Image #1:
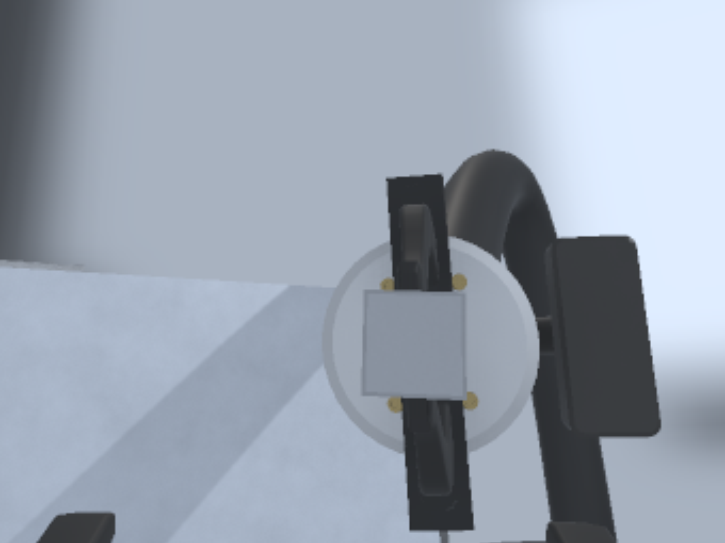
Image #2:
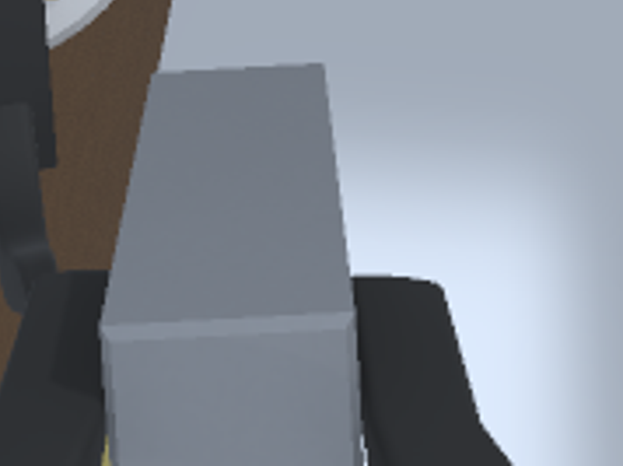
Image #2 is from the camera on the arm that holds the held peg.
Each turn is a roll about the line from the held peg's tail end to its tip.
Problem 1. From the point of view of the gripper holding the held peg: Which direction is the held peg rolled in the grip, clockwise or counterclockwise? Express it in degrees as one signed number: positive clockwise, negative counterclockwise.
-5

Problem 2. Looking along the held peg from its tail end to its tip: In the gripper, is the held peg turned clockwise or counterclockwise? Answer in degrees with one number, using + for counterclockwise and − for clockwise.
5

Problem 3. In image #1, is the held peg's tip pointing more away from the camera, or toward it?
Toward

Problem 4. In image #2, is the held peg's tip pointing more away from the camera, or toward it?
Away

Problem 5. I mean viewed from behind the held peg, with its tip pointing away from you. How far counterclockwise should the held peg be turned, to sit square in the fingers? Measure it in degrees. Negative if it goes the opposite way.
-5

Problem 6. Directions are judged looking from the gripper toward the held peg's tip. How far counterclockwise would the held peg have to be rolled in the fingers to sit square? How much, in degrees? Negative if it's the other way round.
-5
